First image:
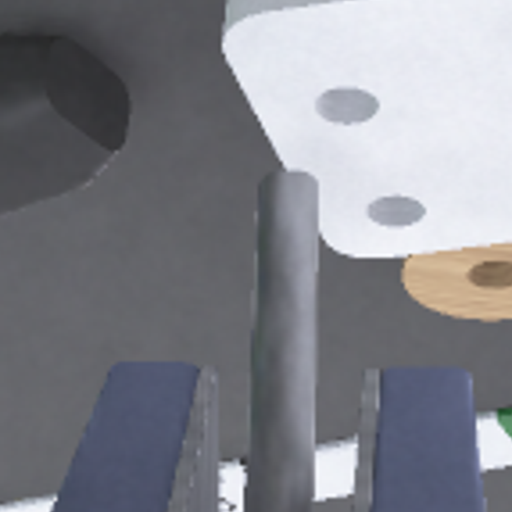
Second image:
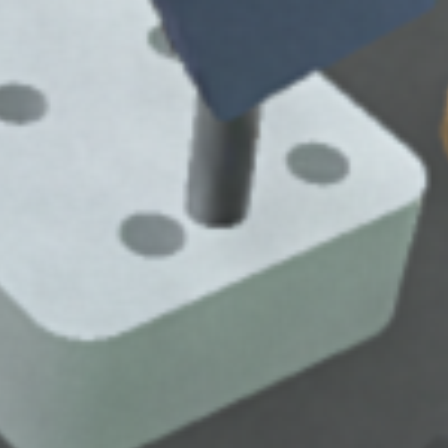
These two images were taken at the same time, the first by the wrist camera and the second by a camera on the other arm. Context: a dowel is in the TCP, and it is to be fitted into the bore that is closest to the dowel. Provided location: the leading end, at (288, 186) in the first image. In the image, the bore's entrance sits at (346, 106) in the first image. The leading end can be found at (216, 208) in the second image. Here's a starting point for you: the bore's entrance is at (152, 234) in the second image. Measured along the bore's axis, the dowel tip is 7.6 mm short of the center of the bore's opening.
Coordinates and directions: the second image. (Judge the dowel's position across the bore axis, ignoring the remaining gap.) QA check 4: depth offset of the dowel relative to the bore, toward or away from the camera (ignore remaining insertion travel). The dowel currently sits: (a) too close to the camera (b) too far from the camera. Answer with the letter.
a
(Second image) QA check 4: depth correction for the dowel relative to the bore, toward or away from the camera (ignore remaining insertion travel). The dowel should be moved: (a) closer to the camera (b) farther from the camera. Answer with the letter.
b
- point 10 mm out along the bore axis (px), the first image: (343, 189)
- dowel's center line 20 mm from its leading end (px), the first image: (283, 366)
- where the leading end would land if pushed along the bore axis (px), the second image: (206, 266)
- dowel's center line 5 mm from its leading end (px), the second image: (221, 167)
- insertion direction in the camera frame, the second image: [-0.05, 0.73, 0.68]
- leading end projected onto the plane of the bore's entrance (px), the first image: (293, 124)
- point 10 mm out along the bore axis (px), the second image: (164, 158)
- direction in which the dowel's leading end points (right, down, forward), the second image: [-0.01, 0.74, 0.67]
